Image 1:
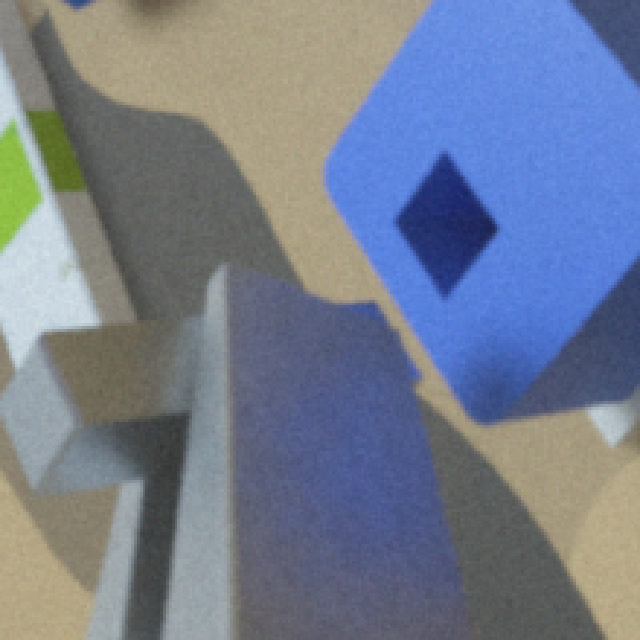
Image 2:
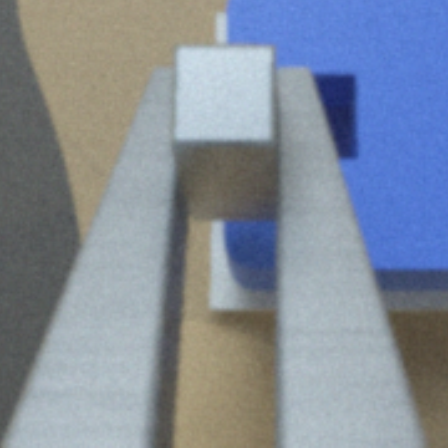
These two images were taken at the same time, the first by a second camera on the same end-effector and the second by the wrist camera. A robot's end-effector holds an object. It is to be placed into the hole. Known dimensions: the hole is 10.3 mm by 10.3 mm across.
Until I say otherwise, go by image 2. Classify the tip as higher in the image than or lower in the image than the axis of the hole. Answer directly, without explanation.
lower

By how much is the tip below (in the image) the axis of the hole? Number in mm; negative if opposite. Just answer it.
+9.4
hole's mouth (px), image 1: [444, 225]
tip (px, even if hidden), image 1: [379, 369]
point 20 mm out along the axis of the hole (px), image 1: [285, 233]
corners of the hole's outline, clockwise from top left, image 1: [445, 148], [500, 229], [444, 301], [392, 221]
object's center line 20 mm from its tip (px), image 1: [205, 392]
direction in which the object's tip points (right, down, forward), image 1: [0.74, 0.04, 0.67]
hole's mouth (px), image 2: [313, 115]
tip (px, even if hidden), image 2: [235, 180]
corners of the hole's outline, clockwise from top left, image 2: [270, 72], [356, 72], [358, 159], [269, 159]
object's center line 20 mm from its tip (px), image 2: [229, 137]
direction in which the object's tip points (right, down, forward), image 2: [-0.01, 0.42, 0.91]
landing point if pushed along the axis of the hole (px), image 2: [237, 196]
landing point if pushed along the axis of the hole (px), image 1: [447, 360]

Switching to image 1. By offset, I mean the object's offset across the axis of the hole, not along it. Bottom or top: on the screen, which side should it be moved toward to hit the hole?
top

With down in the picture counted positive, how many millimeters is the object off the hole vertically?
12.8 mm
